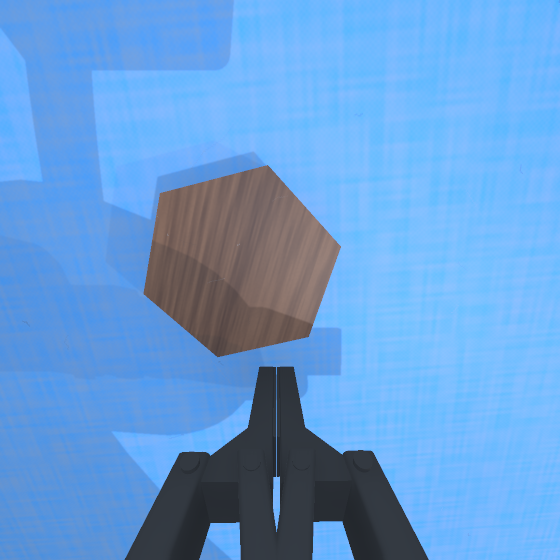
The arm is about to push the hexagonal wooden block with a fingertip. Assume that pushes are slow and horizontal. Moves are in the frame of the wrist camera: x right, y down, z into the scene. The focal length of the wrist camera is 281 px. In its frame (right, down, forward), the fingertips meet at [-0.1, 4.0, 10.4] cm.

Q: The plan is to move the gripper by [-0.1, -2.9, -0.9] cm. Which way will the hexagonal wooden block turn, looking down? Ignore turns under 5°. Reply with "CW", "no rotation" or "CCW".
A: CCW

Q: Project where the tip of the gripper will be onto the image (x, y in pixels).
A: [274, 310]

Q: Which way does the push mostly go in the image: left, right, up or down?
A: up

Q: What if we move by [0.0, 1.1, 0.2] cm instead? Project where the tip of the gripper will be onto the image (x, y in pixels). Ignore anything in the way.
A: [276, 413]
